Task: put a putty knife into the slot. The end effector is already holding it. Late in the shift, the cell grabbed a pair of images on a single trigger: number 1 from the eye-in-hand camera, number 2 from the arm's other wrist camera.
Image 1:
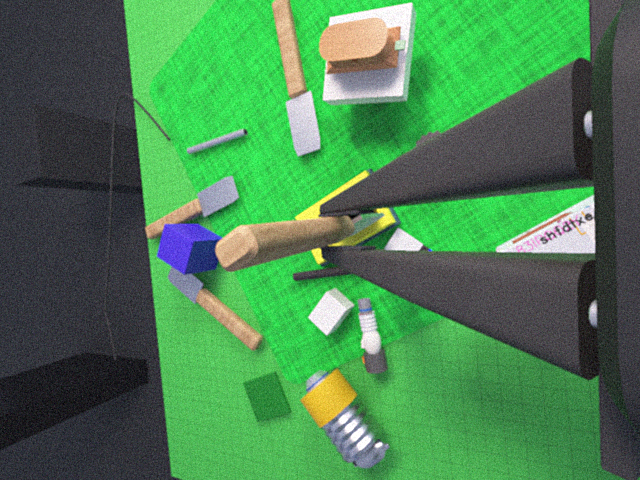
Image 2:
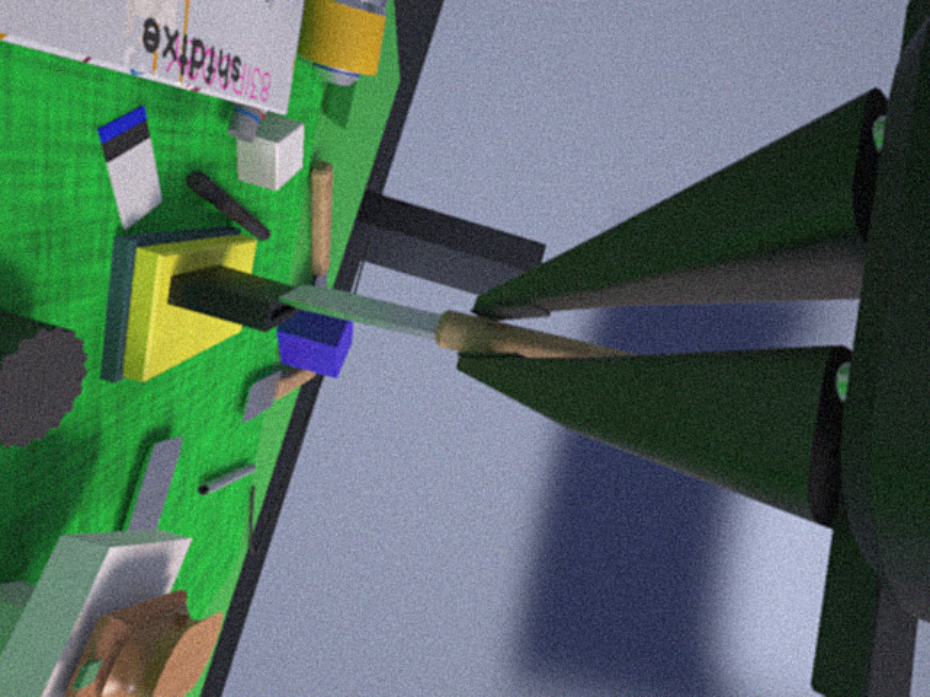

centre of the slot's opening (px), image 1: (340, 222)
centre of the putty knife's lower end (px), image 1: (370, 223)
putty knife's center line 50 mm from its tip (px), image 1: (340, 229)
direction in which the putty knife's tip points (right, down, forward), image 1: [0.43, -0.10, 0.90]
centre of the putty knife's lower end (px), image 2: (291, 292)
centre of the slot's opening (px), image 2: (285, 309)
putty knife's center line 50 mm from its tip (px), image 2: (439, 326)
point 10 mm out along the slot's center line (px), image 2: (311, 316)
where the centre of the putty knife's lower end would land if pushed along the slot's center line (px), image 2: (269, 285)
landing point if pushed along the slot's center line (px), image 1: (374, 223)

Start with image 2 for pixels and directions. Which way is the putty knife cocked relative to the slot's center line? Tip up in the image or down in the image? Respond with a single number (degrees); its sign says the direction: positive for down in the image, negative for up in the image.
3

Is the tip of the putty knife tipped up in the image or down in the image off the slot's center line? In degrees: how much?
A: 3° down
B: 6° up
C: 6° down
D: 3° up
A

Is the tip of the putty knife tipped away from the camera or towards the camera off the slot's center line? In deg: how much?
away, 1°

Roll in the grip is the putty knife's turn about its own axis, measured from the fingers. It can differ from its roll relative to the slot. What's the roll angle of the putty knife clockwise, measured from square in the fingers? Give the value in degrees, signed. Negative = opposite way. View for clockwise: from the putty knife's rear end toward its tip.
-28

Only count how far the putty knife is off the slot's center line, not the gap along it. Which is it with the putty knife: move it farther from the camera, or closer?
Move it farther from the camera, 23.2 mm.

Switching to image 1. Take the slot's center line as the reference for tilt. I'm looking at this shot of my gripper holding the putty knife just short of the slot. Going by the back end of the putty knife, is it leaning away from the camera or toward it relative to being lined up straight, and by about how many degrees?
Toward the camera, 2°

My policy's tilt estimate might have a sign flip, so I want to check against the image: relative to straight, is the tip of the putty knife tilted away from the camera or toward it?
The tip is tilted away from the camera.
